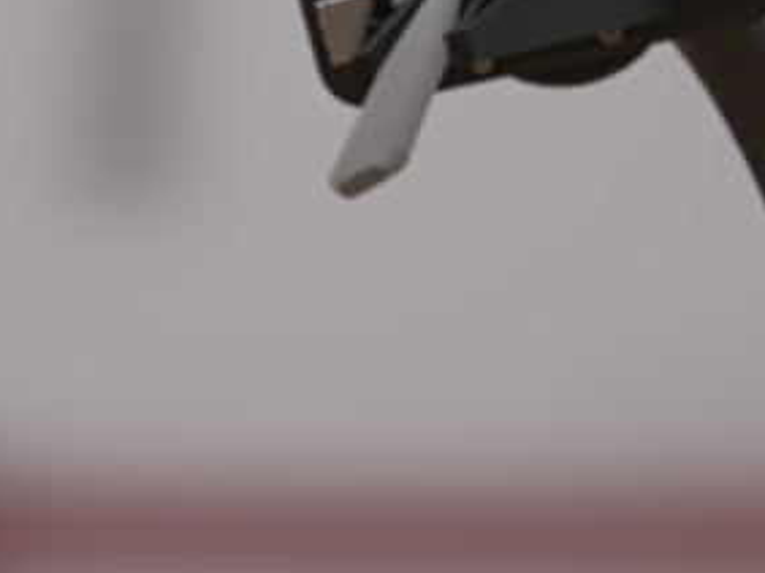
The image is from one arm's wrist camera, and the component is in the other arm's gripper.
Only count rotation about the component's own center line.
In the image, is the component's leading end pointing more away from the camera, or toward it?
toward

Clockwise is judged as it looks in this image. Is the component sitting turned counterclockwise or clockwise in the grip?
counterclockwise

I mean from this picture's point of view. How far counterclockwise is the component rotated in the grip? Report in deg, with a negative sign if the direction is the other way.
16

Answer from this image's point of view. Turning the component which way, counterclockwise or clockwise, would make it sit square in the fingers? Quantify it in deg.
16 degrees clockwise
